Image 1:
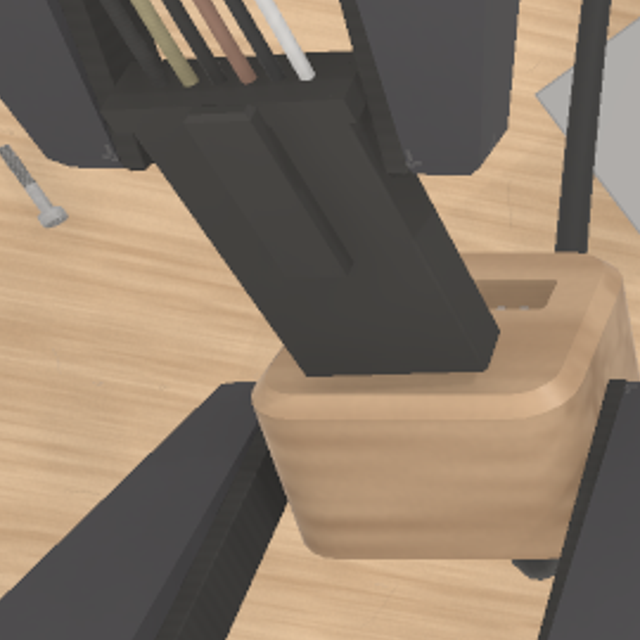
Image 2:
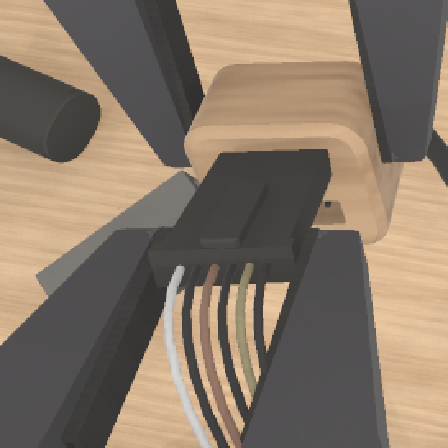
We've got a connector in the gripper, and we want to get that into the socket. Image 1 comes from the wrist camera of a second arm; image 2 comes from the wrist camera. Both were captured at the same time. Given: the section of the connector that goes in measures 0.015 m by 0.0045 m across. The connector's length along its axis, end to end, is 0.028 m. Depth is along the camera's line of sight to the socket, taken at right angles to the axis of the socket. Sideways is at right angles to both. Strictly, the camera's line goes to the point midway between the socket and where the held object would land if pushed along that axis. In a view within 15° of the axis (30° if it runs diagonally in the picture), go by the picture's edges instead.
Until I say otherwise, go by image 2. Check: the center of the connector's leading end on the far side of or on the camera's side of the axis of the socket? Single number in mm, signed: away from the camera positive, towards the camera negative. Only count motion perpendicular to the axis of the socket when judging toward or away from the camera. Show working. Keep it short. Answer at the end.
Image 2: tip at [276, 164], socket at [292, 213]
Image 1: tip at [404, 354], socket at [462, 294]
Let g be the gap along the axis, d the offset away from image 2's camera, and s the offset to the right in image 2
s ≈ -4.3 mm
In image 2 it looks -6.0 mm out along the axis: 0.73 g + 0.68 d + 0.01 s = -6.0
In image 1 it looks -5.3 mm across the axis (right is positive): 0.79 d - 0.61 s = -5.3
Solving: g = 1.2 mm, d = -10.0 mm
Final answer: -10.0
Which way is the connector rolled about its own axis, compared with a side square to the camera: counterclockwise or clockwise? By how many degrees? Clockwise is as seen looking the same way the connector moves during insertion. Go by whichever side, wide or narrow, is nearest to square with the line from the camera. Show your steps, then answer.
Across its tip, its midline runs from [222, 165] to [330, 162]
Square to the camera, that would run from [225, 139] to [326, 187]
So it's rolled about 32° counterclockwise
Final answer: counterclockwise, 32 deg
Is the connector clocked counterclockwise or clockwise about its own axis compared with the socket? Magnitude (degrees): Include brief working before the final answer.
Across its tip, its midline runs from [222, 165] to [330, 162]
Matched to the socket, that would run from [223, 167] to [330, 160]
So it's rolled about 2° clockwise
Final answer: clockwise, 2 deg
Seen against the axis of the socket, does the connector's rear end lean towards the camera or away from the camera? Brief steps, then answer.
Tip at [276, 164]
20 mm back along its center line: [240, 234]
If it were straight, that would be at [238, 267]
The difference has a component of 27.7 px towards the camera
At about 5.17 px/mm, that's 27.7 / 5.17 = 5.4 mm
Its rear end leans asin(5.4 / 20) = 16° that way, so its tip points away from the camera
Final answer: towards
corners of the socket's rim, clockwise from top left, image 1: [382, 279], [558, 279], [544, 309], [362, 309]
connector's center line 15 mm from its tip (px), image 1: [321, 220]
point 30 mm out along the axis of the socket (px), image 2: [237, 374]
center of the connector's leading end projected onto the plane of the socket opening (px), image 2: [278, 158]
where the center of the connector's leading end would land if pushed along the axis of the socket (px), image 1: [408, 367]
